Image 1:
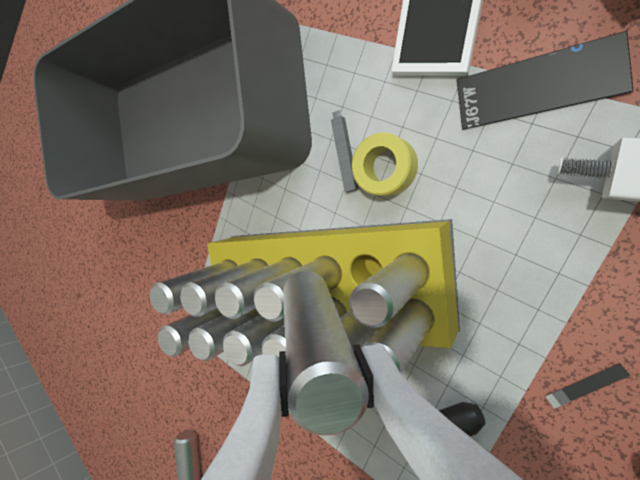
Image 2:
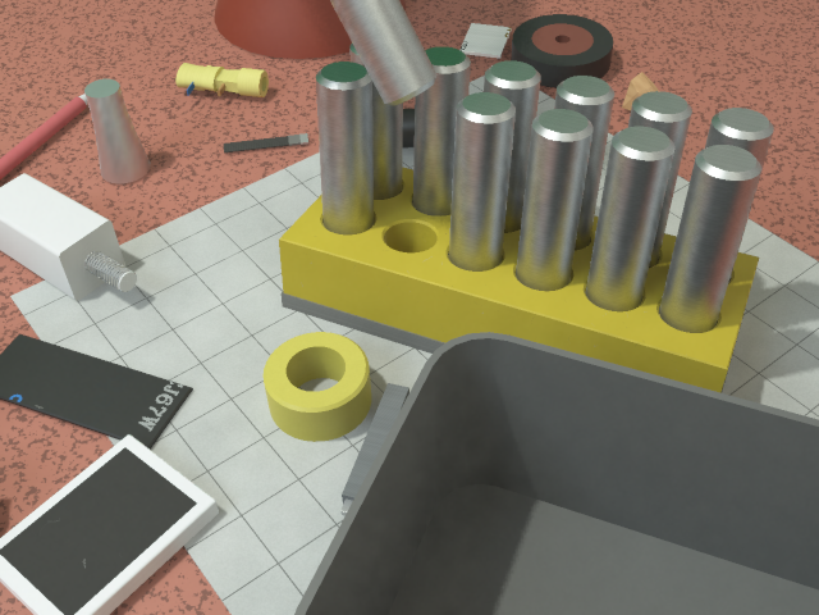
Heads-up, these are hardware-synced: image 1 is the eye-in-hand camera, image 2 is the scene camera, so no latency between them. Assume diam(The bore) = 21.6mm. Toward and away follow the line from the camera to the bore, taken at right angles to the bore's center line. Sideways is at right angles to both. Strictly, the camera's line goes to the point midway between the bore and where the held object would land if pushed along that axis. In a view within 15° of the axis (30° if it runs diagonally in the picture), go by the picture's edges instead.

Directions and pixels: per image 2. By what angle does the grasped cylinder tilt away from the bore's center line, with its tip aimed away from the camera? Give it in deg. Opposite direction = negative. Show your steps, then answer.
If it were straight, the grasped cylinder would be seen about 63° from end-on
It's seen about 83° from end-on
Its back end leans 83 - 63 = 20° farther from the camera, so its tip points closer to the camera
So: -20
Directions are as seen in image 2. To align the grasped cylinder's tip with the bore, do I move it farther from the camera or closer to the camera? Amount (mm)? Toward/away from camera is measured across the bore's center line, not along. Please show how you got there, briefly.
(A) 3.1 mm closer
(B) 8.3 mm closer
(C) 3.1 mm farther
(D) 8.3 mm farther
Image 2: tip at (413, 94), bore at (410, 235)
Image 1: tip at (305, 290), bore at (365, 271)
Let g be the gap along the axis, d the offset away from image 2's camera, and s the offset to the right in image 2
s ≈ -0.1 mm
In image 2 it looks 50.0 mm out along the axis: 0.81 g + 0.58 d = 50.0
In image 1 it looks -8.2 mm across the axis (down is positive): 0.99 d - 0.1 s = -8.2
Solving: g = 67.7 mm, d = -8.3 mm
So: D
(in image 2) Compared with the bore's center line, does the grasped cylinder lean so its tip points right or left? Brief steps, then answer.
Tip at (413, 94)
30 mm back along its center line: (372, 16)
If it were straight, that would be at (414, 12)
The difference has a component of 42.5 px left
At about 2.94 px/mm, that's 42.5 / 2.94 = 14.5 mm
Its back end leans asin(14.5 / 30) = 29° that way, so its tip points right
So: right
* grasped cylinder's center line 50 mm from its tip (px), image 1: (314, 334)
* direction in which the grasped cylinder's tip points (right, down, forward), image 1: [-0.09, -0.19, 0.98]
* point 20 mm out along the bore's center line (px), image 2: (411, 194)
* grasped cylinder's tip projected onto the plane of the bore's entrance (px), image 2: (410, 247)
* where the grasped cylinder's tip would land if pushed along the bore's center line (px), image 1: (359, 260)
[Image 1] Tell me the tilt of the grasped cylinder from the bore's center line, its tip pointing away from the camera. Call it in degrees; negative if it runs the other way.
29
